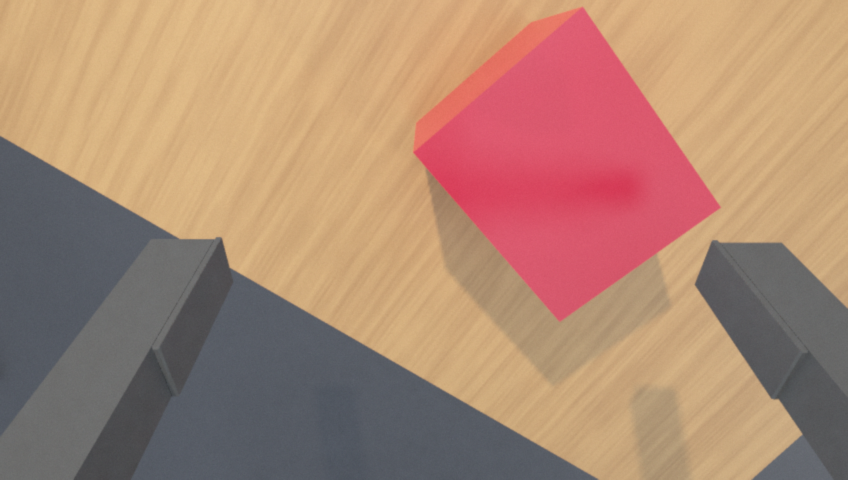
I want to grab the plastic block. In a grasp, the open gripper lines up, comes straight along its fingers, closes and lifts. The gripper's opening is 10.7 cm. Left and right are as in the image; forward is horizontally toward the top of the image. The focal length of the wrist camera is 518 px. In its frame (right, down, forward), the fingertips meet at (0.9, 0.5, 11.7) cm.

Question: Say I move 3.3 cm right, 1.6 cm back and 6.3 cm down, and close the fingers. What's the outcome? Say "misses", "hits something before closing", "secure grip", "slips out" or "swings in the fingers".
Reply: slips out

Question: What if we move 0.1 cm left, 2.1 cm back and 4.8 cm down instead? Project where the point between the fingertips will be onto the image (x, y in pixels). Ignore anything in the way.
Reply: (449, 266)

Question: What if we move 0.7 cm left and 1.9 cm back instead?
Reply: (433, 336)
